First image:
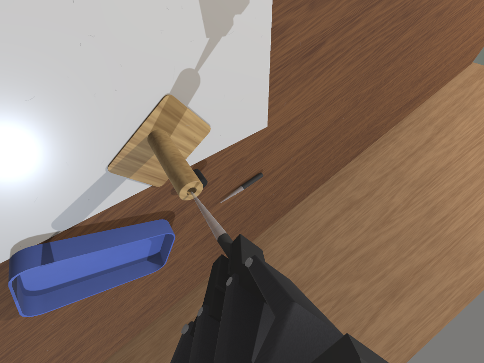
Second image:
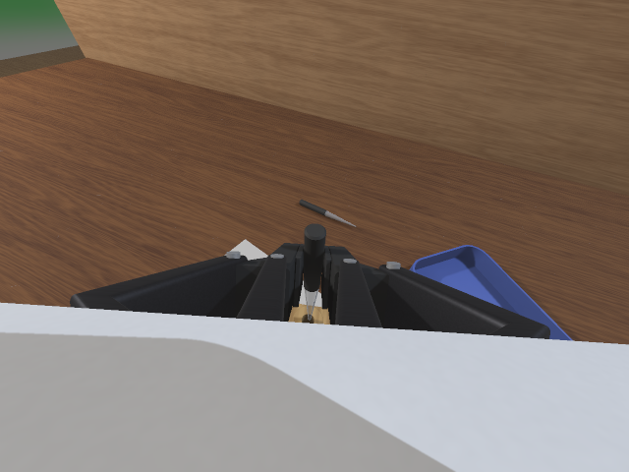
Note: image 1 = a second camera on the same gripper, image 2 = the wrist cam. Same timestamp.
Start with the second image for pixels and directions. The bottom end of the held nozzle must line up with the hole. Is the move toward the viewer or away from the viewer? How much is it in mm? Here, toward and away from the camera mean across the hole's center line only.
1 mm toward
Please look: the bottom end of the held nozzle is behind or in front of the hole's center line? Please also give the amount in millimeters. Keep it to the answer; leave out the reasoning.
1 mm behind
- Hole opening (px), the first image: (191, 191)
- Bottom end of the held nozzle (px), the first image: (191, 192)
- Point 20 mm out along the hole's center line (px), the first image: (201, 206)
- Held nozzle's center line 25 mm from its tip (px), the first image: (204, 211)
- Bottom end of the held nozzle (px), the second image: (309, 319)
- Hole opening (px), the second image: (308, 320)
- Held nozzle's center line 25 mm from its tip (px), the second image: (310, 305)
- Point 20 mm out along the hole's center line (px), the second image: (309, 309)
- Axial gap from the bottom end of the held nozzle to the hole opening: 0 mm
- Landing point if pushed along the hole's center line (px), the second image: (309, 319)
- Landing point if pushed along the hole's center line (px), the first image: (191, 192)
